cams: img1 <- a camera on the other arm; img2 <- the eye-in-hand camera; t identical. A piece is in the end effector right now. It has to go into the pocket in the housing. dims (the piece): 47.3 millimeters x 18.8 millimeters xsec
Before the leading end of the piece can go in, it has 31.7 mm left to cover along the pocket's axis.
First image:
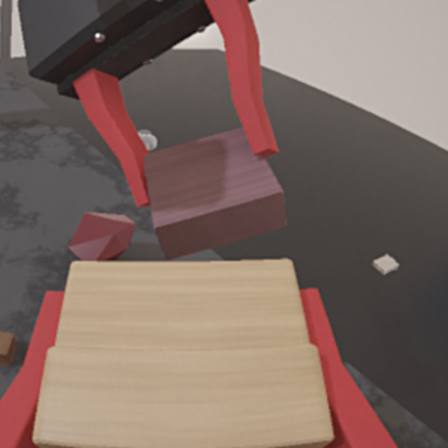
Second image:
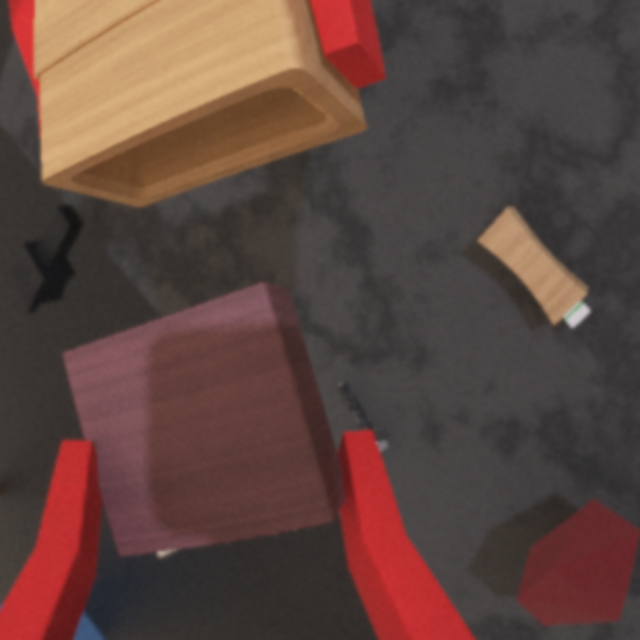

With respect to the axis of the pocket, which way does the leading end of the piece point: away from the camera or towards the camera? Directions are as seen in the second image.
away

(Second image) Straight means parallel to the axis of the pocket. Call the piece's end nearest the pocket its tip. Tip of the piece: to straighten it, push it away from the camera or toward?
Toward

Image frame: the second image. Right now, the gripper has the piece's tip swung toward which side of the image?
Left

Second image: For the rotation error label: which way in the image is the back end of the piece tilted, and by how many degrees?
Right, 9°

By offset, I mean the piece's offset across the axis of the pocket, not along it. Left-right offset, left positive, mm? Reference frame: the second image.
9 mm

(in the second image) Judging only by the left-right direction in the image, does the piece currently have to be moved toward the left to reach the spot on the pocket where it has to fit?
No

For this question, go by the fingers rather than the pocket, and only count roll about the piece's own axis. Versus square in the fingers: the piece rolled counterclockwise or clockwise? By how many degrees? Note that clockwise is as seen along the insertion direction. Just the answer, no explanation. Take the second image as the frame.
22 degrees counterclockwise

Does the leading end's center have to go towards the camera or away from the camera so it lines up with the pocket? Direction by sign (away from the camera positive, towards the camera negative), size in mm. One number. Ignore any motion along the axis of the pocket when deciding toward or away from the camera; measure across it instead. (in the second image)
-13

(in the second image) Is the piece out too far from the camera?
Yes

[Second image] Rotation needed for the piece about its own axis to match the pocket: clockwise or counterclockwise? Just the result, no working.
counterclockwise
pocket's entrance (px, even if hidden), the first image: (181, 295)
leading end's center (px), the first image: (223, 227)
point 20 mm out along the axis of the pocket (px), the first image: (181, 244)
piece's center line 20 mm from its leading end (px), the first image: (211, 192)
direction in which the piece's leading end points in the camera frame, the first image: [0.15, 0.60, -0.79]
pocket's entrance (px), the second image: (199, 152)
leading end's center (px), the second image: (173, 321)
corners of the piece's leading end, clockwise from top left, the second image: (60, 353), (264, 281), (289, 288), (107, 351)
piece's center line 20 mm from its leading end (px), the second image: (199, 413)
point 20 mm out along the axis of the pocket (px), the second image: (211, 248)
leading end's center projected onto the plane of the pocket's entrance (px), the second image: (158, 179)
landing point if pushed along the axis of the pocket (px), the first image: (230, 303)
